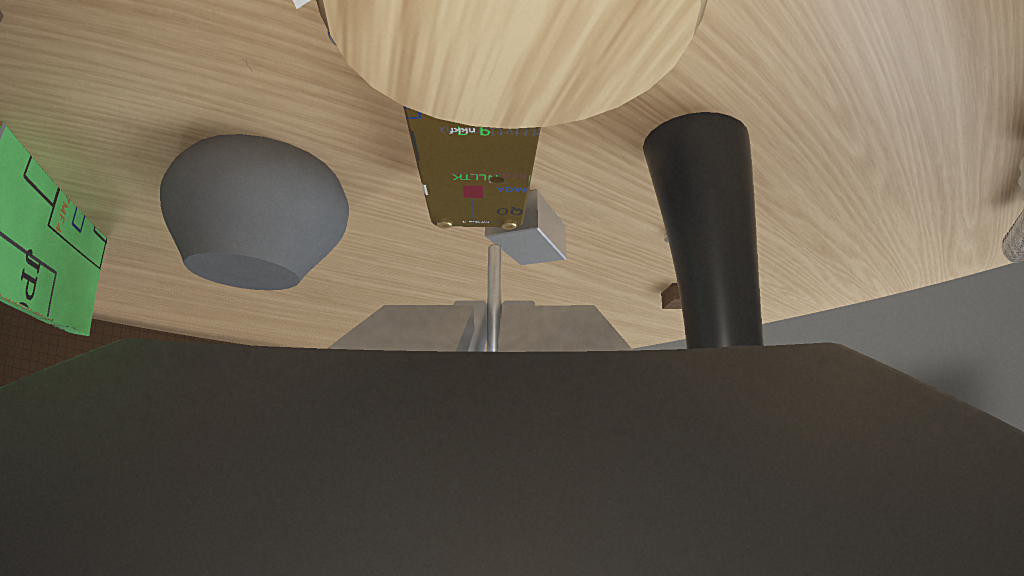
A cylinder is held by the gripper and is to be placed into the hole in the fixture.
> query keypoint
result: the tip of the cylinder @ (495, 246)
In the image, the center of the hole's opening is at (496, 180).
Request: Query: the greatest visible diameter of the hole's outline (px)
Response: 14
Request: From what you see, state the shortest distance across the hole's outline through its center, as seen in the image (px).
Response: 7
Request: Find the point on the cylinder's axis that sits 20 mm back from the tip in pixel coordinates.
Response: (494, 311)
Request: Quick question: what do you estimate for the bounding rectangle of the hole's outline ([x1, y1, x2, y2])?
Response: [489, 177, 503, 183]
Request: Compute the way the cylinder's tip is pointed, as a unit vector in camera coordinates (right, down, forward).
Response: [0.00, -0.96, 0.28]
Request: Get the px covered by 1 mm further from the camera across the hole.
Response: 1.5
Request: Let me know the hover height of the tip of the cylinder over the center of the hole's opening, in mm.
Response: 22
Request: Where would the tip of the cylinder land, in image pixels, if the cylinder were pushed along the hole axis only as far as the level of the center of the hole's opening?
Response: (495, 180)
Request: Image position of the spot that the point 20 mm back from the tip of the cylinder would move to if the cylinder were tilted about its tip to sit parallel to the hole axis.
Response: (494, 311)
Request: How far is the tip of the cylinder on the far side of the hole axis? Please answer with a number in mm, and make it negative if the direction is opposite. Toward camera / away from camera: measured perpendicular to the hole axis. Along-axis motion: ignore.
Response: 0
